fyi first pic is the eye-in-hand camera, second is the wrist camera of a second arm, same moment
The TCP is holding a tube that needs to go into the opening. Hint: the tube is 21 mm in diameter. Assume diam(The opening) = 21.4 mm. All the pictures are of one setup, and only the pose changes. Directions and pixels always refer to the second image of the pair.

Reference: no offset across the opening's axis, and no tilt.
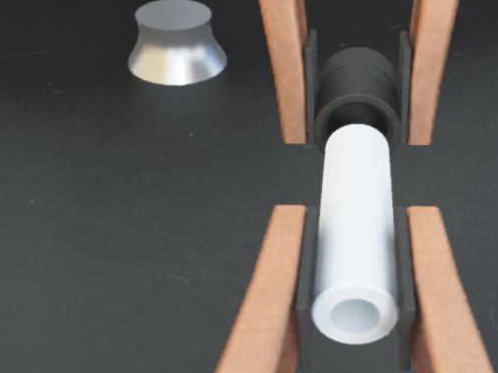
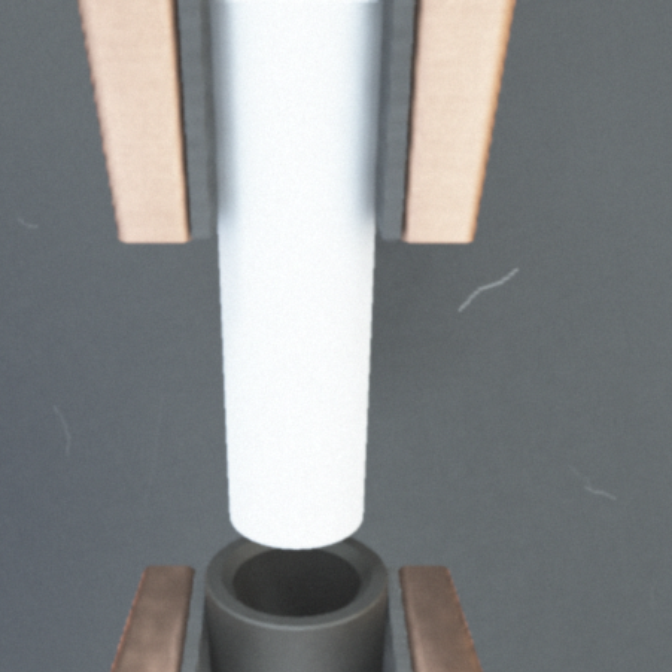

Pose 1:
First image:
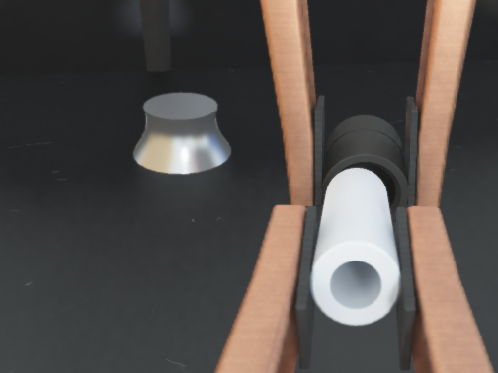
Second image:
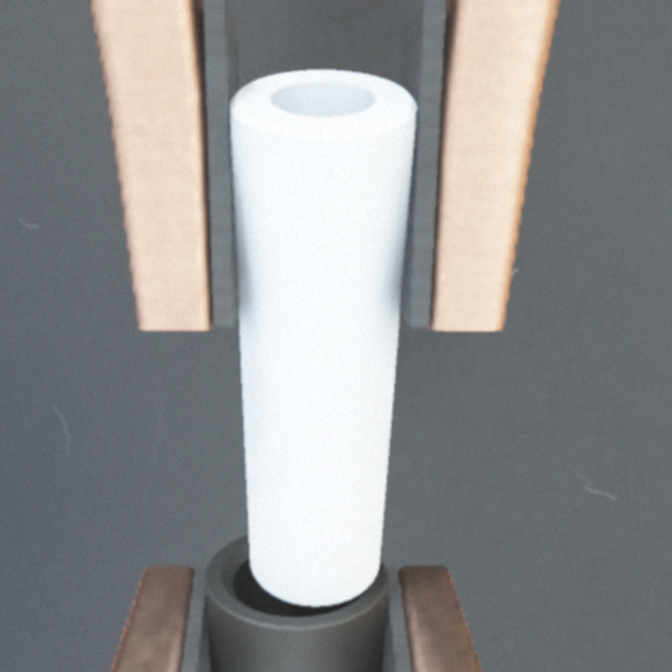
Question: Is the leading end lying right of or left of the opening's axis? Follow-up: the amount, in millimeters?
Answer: 3.0 mm right

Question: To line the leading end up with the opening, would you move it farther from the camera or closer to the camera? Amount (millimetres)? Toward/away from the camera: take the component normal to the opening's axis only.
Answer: 0.3 mm farther
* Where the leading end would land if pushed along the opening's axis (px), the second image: (314, 573)
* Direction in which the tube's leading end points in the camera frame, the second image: [0.00, 0.73, 0.68]
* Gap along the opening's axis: 2.9 mm

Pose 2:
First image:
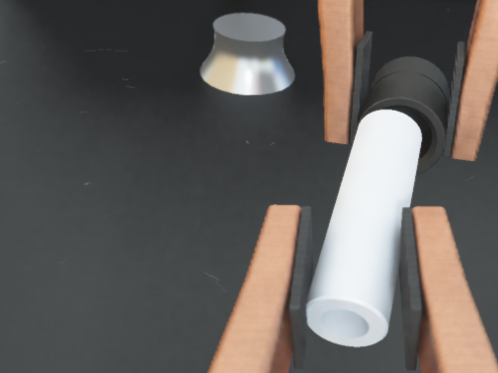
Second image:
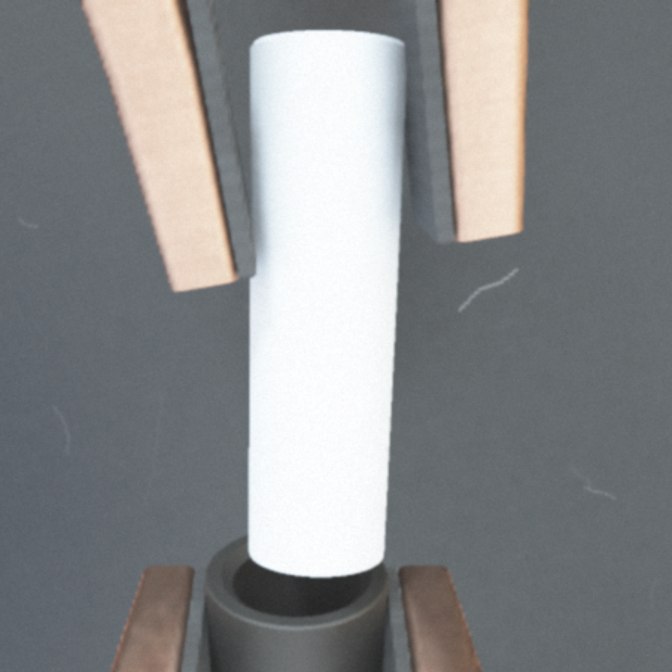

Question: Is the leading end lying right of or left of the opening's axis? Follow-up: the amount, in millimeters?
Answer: 3.2 mm right

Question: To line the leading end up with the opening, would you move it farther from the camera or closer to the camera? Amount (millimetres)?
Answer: 4.3 mm farther
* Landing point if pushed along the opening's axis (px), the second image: (315, 587)
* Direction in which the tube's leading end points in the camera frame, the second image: [-0.02, 0.95, 0.32]
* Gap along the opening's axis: 6.9 mm

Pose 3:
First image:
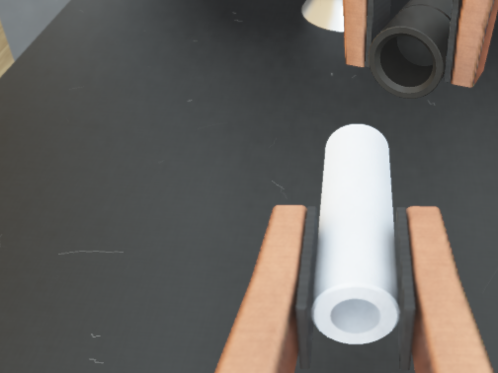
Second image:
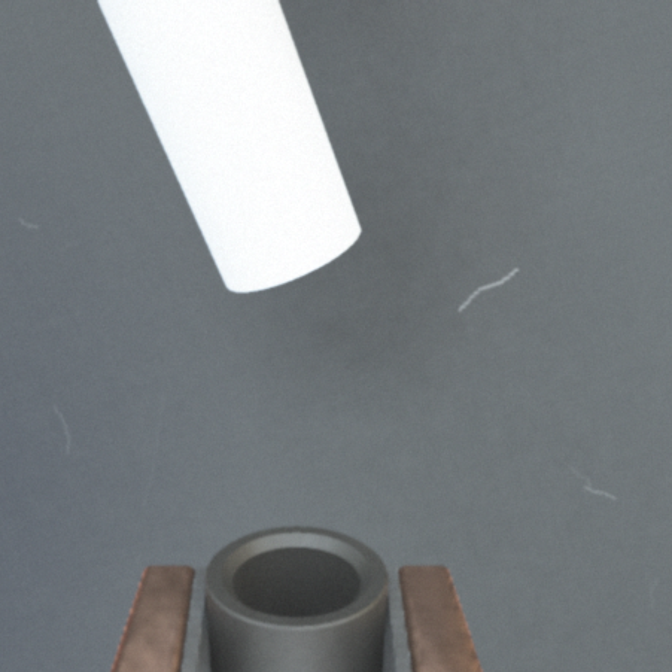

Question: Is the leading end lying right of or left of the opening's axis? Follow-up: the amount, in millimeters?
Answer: 0.6 mm left

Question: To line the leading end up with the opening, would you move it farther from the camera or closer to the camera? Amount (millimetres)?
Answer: 9.3 mm closer
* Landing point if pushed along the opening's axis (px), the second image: (292, 542)
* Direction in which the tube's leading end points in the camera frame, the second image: [0.37, 0.78, 0.51]
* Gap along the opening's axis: 49.5 mm

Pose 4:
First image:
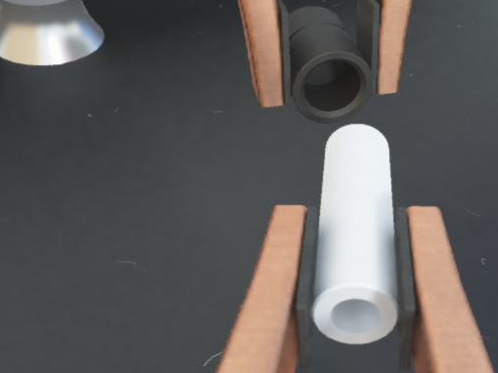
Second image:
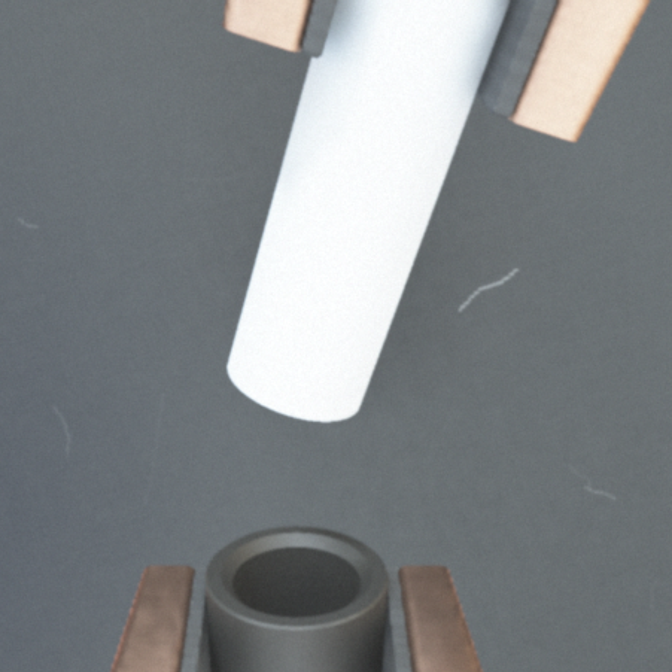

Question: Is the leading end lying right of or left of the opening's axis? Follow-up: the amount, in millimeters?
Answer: 0.3 mm left

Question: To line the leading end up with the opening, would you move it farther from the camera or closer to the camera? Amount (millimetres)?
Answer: 5.6 mm closer
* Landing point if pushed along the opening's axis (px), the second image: (294, 554)
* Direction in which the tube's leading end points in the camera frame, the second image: [-0.28, 0.78, 0.56]
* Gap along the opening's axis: 31.1 mm
